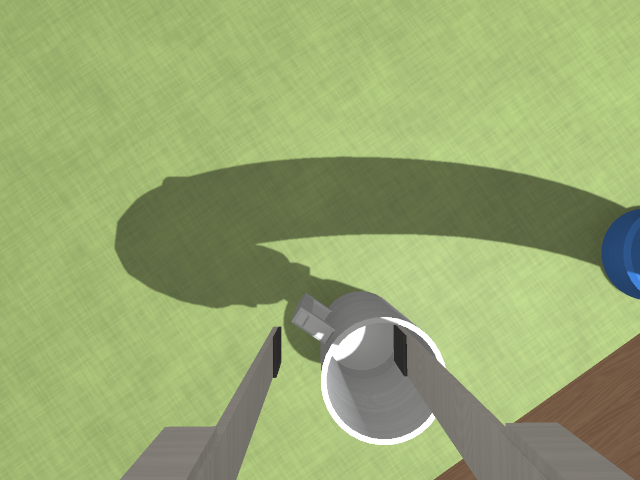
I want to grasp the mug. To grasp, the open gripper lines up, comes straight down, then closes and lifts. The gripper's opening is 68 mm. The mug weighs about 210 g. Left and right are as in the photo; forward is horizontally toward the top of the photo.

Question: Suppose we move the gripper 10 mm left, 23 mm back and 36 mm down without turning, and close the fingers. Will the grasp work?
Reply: Yes.

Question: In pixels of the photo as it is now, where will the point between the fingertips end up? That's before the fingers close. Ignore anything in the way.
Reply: (320, 354)

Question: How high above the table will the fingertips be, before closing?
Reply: 51 mm

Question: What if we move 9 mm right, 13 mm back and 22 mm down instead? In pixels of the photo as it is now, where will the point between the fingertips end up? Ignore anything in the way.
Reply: (347, 349)

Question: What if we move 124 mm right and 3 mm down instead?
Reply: (537, 341)

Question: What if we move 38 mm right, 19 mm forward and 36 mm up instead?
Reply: (425, 332)

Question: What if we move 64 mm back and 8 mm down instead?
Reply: (336, 440)
